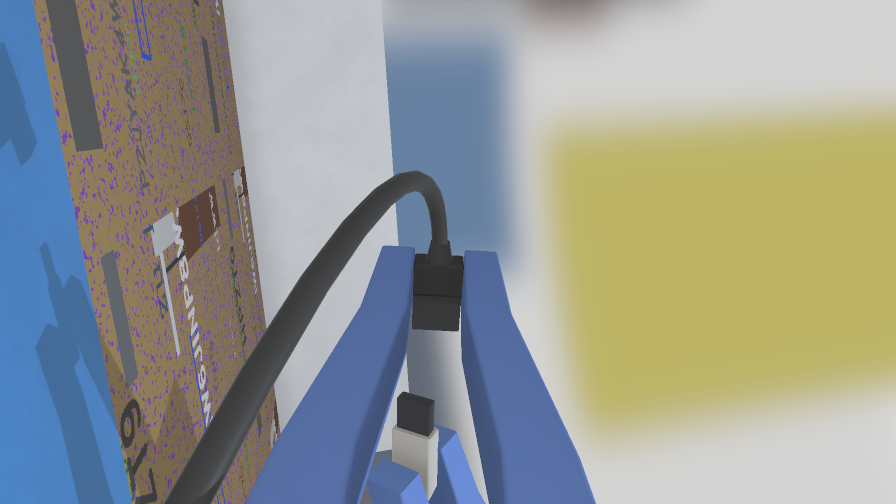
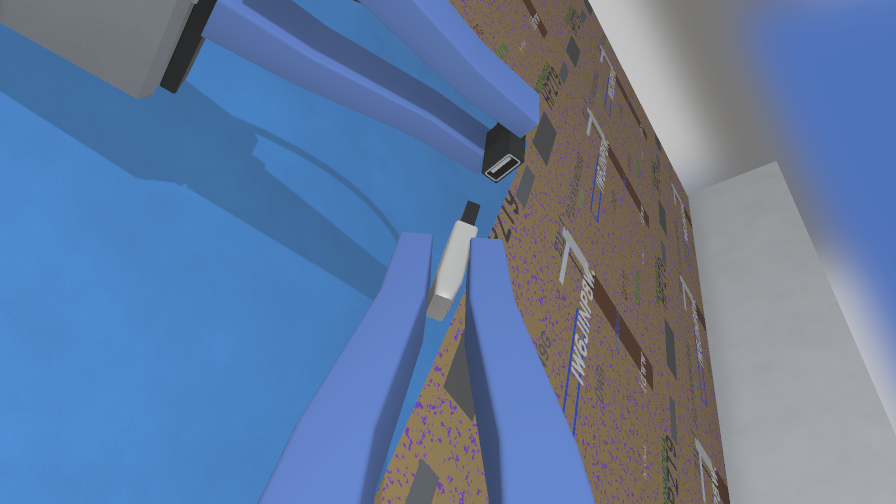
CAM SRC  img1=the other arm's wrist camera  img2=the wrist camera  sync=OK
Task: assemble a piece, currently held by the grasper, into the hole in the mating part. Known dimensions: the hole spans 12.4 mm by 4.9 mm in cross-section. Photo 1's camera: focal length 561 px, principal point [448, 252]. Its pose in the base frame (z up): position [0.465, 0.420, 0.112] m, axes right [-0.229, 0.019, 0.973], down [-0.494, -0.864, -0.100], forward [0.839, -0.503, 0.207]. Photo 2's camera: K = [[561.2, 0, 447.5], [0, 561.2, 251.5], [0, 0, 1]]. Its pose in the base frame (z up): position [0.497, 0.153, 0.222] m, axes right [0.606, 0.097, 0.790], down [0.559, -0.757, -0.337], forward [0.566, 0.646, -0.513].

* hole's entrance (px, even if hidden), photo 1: [435, 323]
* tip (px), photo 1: [415, 398]
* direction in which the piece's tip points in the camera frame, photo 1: [0.03, -0.94, -0.35]
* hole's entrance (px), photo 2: [502, 167]
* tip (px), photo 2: [468, 214]
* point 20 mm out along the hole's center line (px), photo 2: [498, 207]
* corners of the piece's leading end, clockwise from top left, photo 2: [468, 199], [480, 204], [469, 229], [457, 224]
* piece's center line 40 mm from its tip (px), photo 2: [439, 303]
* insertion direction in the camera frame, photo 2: [0.13, -0.77, 0.62]
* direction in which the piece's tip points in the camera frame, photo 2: [0.23, -0.67, 0.70]
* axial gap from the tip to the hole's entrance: 25 mm
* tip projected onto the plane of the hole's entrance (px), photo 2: [476, 163]
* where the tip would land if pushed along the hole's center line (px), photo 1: [418, 338]

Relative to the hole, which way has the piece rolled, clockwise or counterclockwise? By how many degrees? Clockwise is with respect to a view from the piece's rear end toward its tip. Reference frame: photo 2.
counterclockwise, 23°

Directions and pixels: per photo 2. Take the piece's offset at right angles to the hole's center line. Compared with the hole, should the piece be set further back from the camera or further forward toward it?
Further back

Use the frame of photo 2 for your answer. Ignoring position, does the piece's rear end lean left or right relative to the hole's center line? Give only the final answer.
left

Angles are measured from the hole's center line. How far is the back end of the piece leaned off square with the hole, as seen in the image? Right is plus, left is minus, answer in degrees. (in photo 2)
-6°

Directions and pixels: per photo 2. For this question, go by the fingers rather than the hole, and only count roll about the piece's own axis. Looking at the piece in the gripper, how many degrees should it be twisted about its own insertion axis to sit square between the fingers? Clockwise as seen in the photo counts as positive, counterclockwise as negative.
-14°

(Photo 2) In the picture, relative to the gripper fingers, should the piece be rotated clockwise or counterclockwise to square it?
It should be rotated counterclockwise.

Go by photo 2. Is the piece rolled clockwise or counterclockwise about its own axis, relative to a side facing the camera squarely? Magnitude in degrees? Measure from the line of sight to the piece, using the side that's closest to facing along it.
clockwise, 4°

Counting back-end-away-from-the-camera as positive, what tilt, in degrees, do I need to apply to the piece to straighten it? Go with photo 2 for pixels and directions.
7 degrees

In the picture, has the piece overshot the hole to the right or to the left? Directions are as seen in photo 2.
It has overshot to the left.

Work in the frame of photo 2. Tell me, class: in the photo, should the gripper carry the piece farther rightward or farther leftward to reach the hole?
It should carry it farther rightward.
